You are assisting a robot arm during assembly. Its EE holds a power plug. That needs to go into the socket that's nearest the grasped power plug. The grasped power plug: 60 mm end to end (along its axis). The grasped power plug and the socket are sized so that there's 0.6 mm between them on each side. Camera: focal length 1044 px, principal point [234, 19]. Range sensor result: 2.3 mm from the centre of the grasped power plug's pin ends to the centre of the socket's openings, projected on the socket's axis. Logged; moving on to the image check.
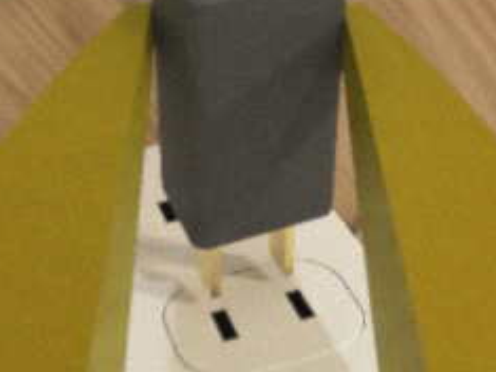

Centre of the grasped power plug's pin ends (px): [245, 274]
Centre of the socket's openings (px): [262, 314]
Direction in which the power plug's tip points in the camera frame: [0.00, 0.85, 0.53]
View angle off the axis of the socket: 51°
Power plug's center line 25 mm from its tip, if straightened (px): [235, 141]
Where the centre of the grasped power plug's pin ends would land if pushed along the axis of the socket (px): [246, 286]

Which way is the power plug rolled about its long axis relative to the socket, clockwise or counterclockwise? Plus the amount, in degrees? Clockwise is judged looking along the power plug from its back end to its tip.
3° counterclockwise

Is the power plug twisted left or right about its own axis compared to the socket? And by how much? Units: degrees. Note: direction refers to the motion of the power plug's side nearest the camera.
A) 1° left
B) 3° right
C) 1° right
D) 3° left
B

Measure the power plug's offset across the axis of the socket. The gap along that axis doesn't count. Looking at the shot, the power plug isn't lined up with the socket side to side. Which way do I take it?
Right

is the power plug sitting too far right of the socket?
no

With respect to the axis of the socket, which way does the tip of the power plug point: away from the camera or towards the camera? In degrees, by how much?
9° away

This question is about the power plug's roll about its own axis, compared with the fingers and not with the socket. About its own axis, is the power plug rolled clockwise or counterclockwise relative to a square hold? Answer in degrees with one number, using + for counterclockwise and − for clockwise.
+22

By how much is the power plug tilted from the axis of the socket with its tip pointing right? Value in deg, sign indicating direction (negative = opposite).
-3

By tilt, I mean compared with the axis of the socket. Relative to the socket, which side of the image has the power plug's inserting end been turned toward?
Left

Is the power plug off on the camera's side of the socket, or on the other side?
the other side

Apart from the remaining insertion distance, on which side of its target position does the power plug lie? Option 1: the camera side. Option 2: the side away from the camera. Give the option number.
2

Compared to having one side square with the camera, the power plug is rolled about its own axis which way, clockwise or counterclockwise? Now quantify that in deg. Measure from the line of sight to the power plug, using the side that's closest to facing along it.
23° counterclockwise
